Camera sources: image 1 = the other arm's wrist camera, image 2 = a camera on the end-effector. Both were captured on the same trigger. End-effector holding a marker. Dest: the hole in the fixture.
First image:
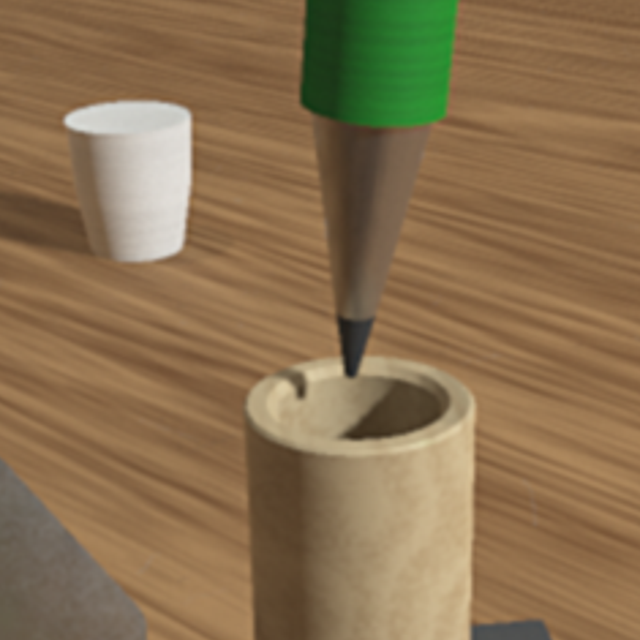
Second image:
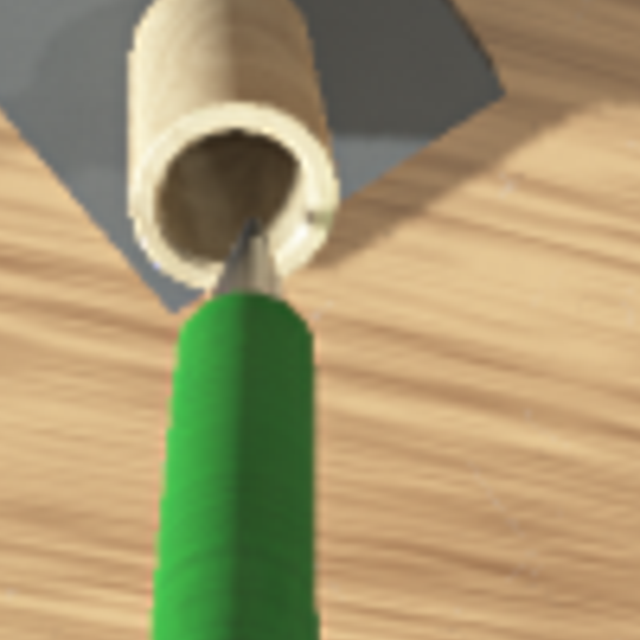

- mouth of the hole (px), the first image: (358, 400)
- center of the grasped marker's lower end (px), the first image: (350, 375)
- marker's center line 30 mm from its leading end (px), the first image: (375, 77)
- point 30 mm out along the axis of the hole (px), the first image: (355, 99)
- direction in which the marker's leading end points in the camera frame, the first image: [-0.07, 0.89, 0.45]
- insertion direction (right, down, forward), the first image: [0.02, 0.90, 0.44]
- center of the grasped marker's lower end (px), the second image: (253, 223)
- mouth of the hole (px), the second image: (235, 201)
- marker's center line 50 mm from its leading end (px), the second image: (239, 485)
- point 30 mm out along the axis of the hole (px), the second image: (250, 332)
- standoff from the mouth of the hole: 2 mm
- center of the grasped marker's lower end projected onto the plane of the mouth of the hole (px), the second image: (252, 217)
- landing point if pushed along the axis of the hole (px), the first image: (350, 389)

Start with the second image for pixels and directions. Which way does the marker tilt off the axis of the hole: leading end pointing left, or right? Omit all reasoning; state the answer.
right

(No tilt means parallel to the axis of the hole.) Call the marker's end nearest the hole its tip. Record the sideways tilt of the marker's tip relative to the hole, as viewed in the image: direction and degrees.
Right, 5.0°

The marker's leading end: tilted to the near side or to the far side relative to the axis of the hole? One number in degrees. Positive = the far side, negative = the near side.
-1.2

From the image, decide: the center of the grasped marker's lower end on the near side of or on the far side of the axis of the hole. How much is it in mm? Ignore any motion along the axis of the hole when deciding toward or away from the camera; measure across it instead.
far side, 2 mm

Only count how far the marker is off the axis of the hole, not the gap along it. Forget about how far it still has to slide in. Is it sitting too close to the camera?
No

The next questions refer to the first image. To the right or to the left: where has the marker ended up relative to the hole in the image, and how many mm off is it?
To the left, 1 mm

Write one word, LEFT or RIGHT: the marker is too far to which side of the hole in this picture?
LEFT

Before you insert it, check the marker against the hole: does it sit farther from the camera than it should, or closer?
Farther

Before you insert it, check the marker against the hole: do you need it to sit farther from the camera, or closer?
Closer
